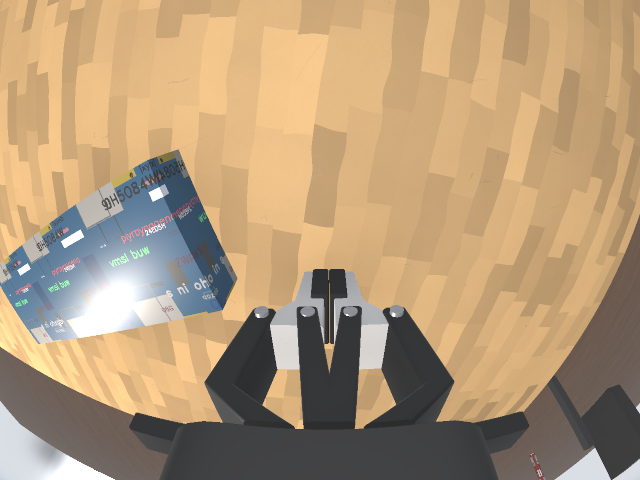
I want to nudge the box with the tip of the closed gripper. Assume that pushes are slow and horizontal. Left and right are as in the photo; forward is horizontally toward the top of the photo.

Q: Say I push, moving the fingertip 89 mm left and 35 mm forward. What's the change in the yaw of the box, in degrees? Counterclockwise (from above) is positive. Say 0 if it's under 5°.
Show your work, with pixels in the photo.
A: The push goes from (329, 293) to (127, 217).
In the photo, it goes mostly left.
The center of mass is at (77, 275).
The push's line passes above the center of mass.
Pushing left, above the center of mass, turns it counterclockwise.
Answer: 13

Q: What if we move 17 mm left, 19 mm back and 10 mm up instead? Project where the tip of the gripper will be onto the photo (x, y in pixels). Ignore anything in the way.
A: (289, 341)
